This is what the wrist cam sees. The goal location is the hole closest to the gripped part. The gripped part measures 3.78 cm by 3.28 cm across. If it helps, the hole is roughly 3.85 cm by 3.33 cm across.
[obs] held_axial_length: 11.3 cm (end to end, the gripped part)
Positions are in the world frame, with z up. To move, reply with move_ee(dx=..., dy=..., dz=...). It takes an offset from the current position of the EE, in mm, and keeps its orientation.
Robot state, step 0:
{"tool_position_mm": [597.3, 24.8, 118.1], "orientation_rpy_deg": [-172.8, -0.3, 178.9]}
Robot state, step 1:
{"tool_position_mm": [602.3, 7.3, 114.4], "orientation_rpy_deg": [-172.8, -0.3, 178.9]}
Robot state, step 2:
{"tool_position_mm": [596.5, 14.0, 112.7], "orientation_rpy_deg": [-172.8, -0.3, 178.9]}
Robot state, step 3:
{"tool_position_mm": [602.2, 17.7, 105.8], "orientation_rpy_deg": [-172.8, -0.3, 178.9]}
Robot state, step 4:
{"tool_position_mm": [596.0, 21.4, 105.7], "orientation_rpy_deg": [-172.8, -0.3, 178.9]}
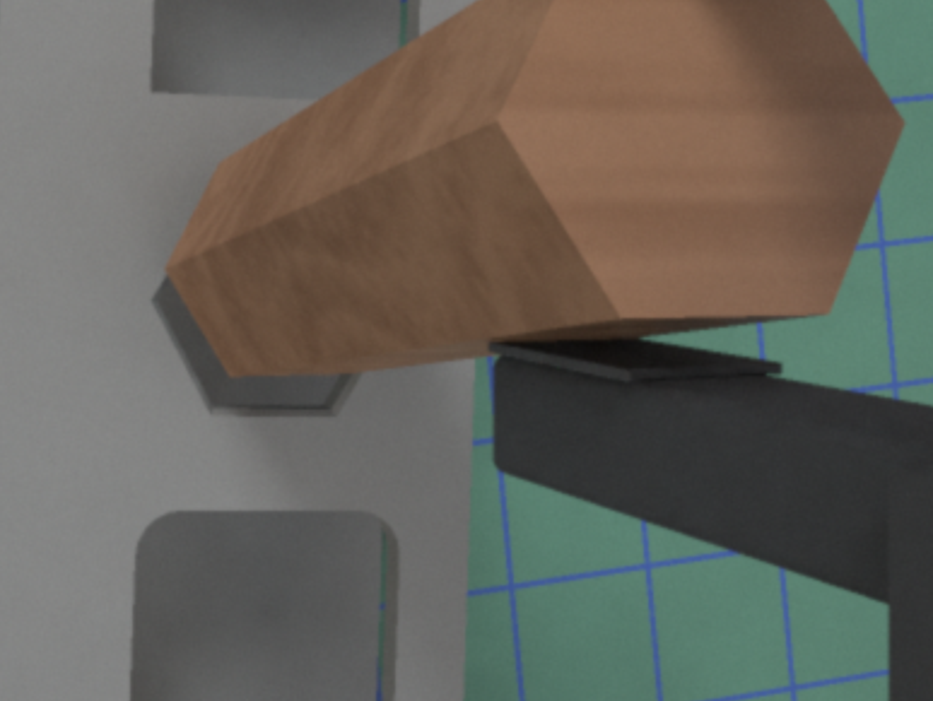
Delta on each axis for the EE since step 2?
[-0.5, 7.4, -7.0]
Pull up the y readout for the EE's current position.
21.4 mm
